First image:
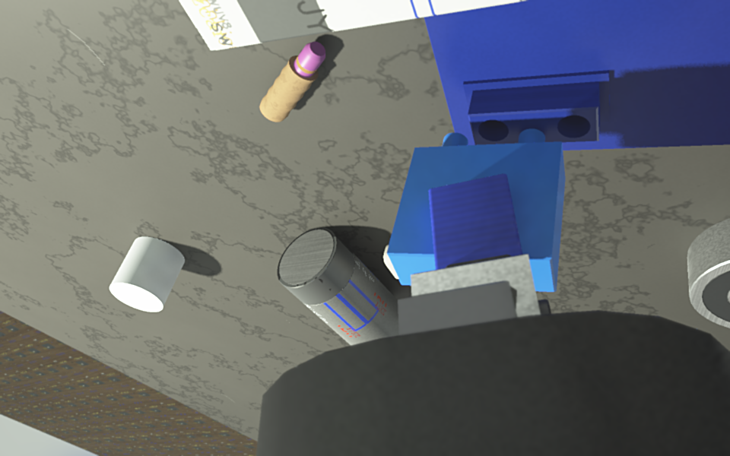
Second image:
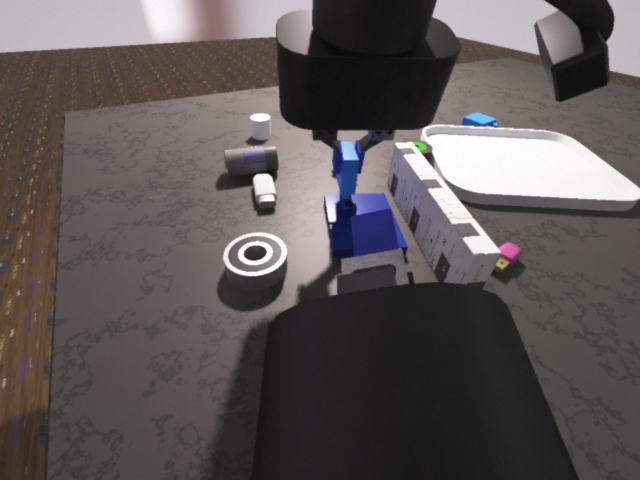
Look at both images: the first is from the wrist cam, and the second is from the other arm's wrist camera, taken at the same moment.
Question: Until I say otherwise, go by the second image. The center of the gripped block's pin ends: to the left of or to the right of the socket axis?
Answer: Left
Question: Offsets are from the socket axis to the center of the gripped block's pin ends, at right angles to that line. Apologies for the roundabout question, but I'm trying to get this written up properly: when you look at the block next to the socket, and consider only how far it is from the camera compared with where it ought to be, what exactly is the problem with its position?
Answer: It's too far from the camera
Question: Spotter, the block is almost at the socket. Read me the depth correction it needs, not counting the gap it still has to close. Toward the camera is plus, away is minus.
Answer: +8.5 mm
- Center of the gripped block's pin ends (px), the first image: (493, 137)
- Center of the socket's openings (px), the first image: (532, 128)
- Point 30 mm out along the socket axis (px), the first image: (519, 234)
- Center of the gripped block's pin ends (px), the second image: (344, 192)
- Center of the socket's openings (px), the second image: (348, 198)
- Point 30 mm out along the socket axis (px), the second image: (351, 165)
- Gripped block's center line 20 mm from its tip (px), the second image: (346, 171)
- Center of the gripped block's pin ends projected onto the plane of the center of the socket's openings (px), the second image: (344, 192)
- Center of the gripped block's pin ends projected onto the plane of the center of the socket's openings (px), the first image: (493, 137)
